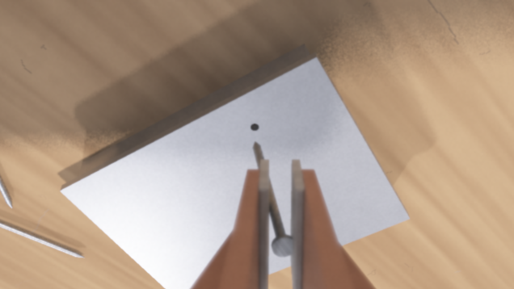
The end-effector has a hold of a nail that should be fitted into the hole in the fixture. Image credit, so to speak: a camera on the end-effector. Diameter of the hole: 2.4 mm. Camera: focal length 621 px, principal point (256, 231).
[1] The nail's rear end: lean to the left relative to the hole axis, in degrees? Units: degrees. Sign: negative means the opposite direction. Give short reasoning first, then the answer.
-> Leading end at (255, 141)
30 mm back along its center line: (275, 215)
If it were straight, that would be at (256, 237)
The difference has a component of 18.7 px to the right
At about 5.41 px/mm, that's 18.7 / 5.41 = 3.5 mm
Its rear end leans asin(3.5 / 30) = 7° that way, so its leading end points to the left
=> -7
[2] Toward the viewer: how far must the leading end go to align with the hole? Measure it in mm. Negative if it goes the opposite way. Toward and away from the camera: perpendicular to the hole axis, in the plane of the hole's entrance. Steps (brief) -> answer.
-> Leading end at (255, 141), hole at (254, 127)
Gap along the axis ≈ 28.7 mm
Pushed straight in, it lands at (254, 74)
Its miss has a component of 52.8 px toward the viewer
Scale that way ≈ 3.25 px/mm
Offset = 52.8 / 3.25 = 16.2 mm
=> -16.2
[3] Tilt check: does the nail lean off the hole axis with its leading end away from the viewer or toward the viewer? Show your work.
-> If it were straight, the nail would be seen about 36° from end-on
It's seen about 27° from end-on
Its rear end leans 36 - 27 = 9° toward the viewer, so its leading end points away from the viewer
=> away
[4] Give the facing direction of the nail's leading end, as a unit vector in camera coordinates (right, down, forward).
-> [-0.12, -0.57, 0.82]
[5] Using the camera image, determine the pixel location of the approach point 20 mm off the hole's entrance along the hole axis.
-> (255, 173)
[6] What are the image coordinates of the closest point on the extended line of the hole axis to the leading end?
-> (255, 196)
